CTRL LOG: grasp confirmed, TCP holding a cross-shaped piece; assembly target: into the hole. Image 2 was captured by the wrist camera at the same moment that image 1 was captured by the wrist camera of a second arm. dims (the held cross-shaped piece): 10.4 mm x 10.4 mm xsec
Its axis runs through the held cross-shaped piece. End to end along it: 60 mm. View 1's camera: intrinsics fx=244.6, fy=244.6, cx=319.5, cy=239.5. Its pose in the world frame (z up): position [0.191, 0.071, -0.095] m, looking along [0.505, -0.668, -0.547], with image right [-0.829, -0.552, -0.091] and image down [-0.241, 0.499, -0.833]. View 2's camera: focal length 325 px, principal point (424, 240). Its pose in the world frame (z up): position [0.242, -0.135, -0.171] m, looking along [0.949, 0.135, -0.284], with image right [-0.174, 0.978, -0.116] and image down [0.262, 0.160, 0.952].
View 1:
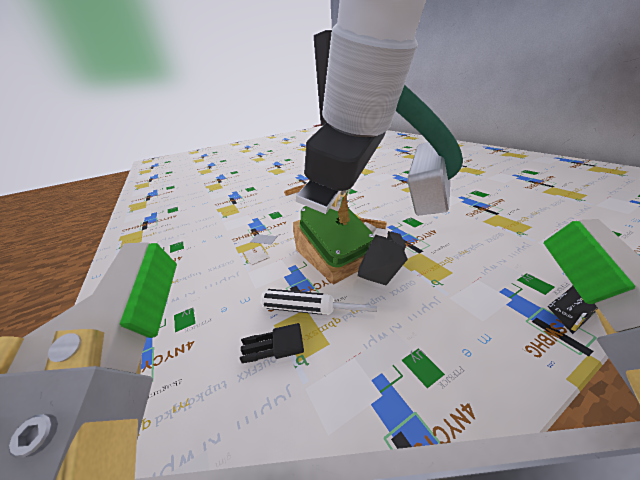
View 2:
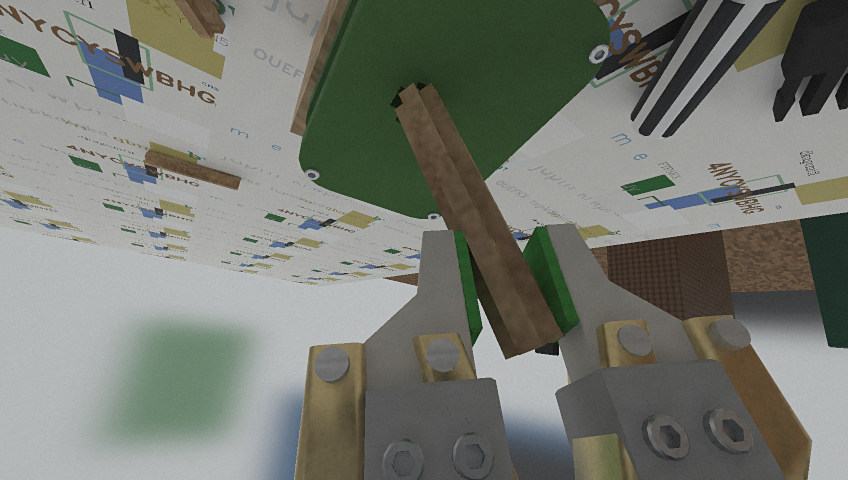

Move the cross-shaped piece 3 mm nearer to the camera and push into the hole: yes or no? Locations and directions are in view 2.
No. That move goes the wrong way. Swing the cross-shaped piece's tail end 15° to the left and 12° nearer to the camera, pivoting on its tip. Twist it 26° anticlockwise, as seen from its tail end. Move the cross-shaped piece 3 mm further from the camera. Then slide it straight in.
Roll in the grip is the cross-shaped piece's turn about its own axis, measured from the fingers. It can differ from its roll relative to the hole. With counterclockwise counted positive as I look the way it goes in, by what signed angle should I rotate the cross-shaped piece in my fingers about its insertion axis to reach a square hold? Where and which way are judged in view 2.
-31°
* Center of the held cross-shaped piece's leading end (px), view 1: (344, 220)
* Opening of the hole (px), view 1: (341, 221)
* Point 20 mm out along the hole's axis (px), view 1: (344, 207)
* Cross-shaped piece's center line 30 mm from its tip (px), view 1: (342, 204)
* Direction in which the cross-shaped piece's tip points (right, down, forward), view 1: [0.16, 0.48, 0.86]
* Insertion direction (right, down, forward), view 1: [-0.11, 0.63, 0.77]
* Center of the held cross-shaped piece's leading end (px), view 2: (416, 101)
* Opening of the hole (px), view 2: (416, 107)
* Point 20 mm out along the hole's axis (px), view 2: (422, 162)
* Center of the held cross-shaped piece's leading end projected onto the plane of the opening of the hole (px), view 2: (415, 95)
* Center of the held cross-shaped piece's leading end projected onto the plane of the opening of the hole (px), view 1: (344, 222)
